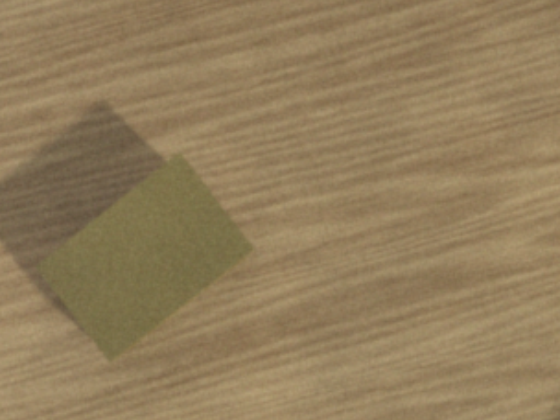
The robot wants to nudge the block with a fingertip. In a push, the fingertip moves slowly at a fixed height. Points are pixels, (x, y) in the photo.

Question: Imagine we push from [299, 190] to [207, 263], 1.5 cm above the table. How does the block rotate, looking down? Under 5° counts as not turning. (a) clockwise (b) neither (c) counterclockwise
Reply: a
